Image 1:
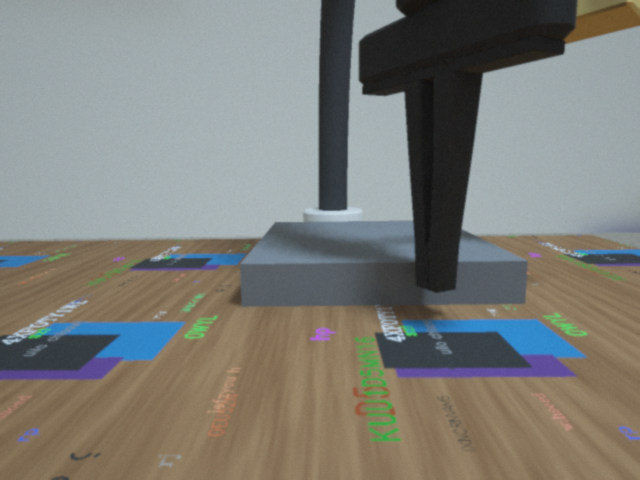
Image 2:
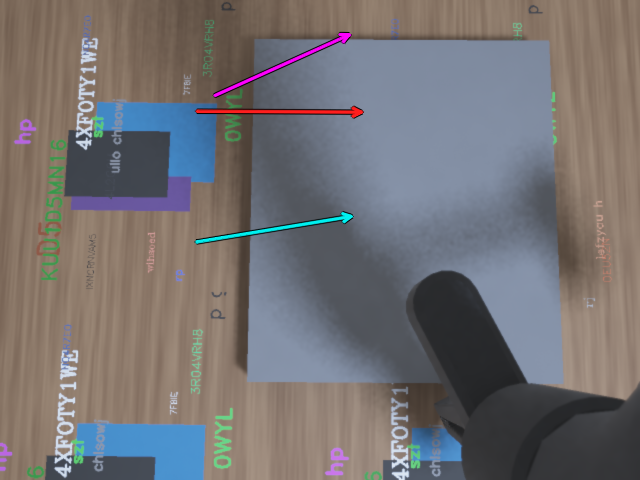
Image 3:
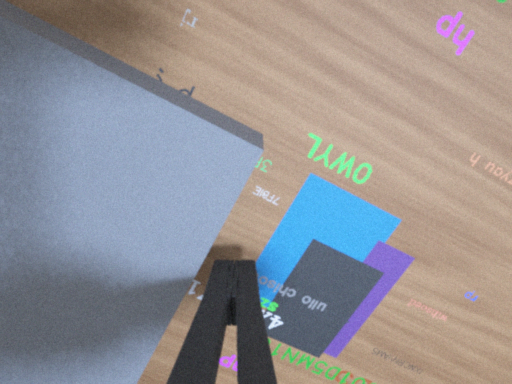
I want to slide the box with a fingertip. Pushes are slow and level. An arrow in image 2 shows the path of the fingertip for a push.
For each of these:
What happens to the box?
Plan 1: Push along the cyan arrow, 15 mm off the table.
It slides along with almost no turn.
